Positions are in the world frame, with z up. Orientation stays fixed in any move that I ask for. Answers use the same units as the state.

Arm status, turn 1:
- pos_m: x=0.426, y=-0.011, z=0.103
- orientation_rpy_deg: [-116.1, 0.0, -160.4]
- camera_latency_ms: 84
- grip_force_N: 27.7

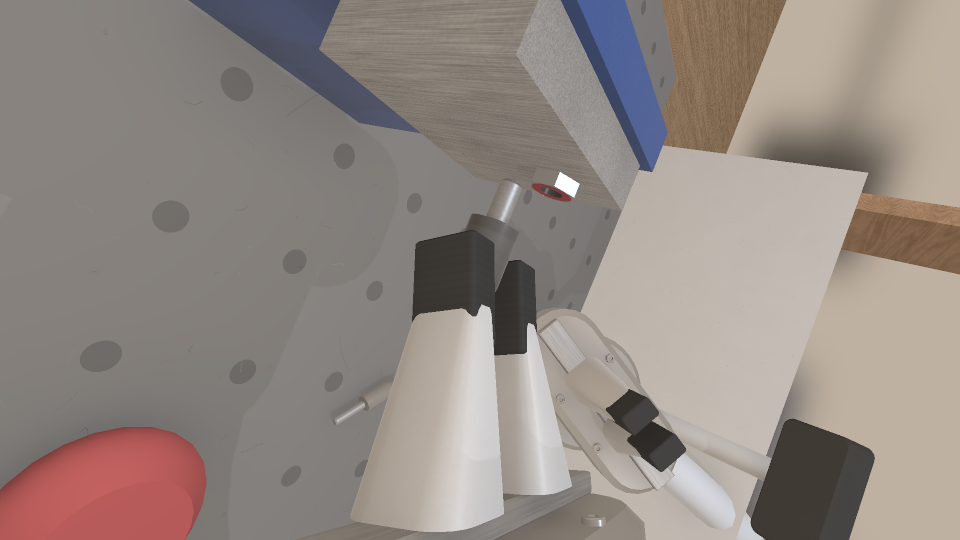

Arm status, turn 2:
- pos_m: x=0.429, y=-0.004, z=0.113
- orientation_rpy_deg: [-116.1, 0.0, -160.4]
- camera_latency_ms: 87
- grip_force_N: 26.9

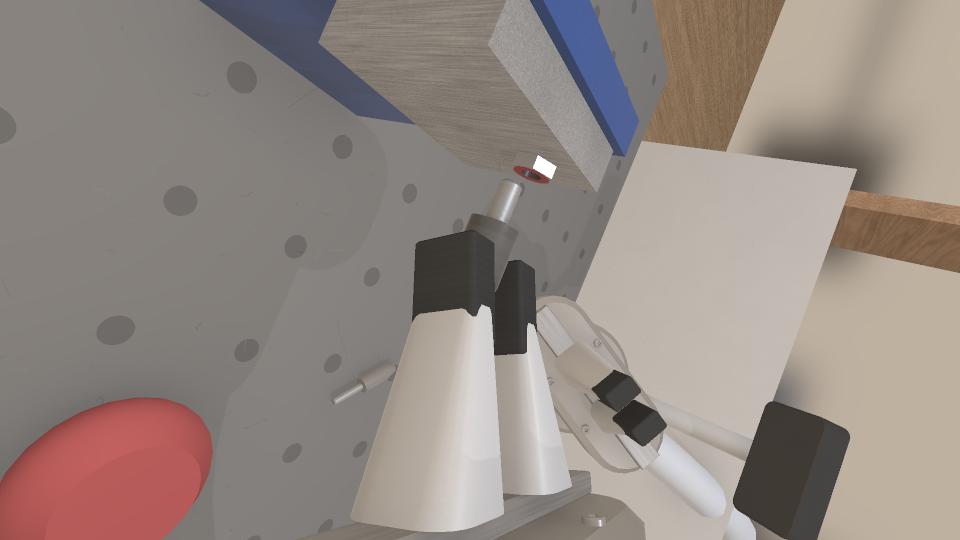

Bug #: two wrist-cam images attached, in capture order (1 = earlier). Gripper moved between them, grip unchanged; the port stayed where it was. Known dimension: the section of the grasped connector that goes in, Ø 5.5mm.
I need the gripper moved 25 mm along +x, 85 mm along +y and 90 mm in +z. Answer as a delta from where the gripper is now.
x=0.025, y=0.085, z=0.090
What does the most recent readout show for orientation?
[-116.1, 0.0, -160.4]
